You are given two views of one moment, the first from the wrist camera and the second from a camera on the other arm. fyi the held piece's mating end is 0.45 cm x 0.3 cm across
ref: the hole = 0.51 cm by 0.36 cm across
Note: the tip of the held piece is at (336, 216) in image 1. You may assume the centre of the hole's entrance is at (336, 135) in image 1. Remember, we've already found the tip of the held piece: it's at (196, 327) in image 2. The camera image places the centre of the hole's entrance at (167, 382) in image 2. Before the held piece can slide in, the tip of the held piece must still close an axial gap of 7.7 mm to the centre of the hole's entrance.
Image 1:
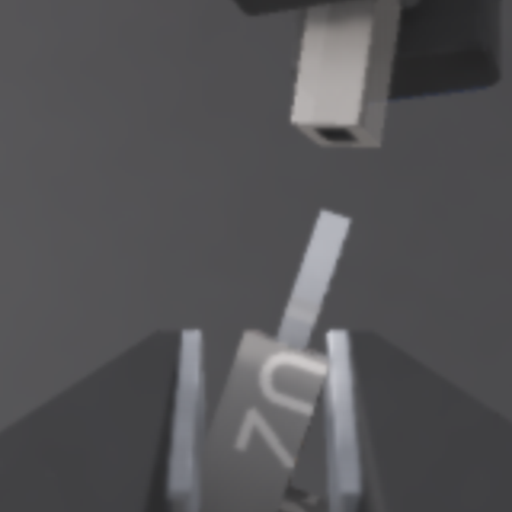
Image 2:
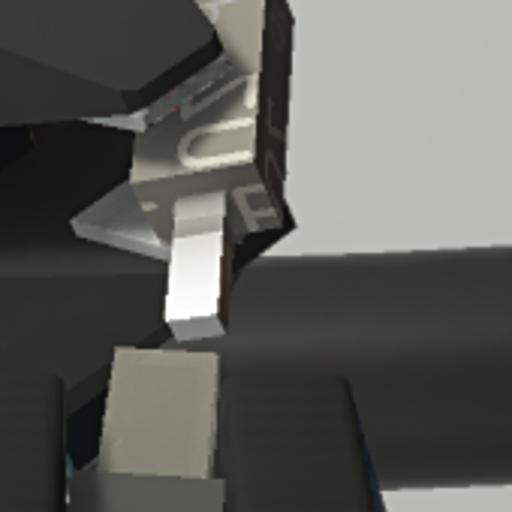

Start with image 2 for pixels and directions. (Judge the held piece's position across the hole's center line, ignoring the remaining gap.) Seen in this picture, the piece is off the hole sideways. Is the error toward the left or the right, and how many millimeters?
Toward the right, 1.9 mm
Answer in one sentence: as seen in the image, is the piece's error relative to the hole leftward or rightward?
Its error is rightward.
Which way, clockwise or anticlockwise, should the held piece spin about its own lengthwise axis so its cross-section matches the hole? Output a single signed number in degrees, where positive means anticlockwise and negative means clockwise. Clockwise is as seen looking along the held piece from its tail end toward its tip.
18
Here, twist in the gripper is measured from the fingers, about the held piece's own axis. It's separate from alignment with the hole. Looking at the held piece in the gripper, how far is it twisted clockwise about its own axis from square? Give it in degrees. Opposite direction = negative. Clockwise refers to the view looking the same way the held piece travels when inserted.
-6
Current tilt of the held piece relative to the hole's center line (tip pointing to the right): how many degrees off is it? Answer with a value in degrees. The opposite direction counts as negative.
1
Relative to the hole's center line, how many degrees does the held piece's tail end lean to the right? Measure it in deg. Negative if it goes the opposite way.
-1
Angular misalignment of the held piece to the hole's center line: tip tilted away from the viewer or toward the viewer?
Away
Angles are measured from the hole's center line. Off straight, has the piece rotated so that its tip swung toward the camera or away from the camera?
Away from the camera
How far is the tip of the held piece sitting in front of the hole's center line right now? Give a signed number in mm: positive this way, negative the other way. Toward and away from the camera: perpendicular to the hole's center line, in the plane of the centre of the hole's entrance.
-0.4
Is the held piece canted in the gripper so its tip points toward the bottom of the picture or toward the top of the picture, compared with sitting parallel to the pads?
Down
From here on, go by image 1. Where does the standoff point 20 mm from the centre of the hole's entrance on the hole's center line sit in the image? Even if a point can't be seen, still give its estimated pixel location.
(307, 336)
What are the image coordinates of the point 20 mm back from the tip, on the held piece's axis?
(270, 405)
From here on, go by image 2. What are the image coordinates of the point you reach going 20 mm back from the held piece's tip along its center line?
(210, 151)
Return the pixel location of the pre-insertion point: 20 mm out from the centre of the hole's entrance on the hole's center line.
(185, 230)
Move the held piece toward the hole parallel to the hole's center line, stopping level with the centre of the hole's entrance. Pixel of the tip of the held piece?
(189, 390)
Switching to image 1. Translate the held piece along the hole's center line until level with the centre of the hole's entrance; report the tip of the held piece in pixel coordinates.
(348, 140)
